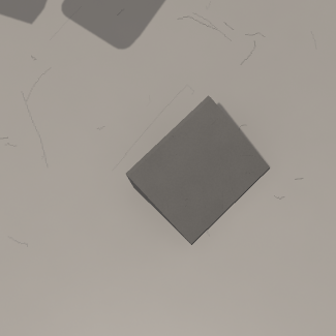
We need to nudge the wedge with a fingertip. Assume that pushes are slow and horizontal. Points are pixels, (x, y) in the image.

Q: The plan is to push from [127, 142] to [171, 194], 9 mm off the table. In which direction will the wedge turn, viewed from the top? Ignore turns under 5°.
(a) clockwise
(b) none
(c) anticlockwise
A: c
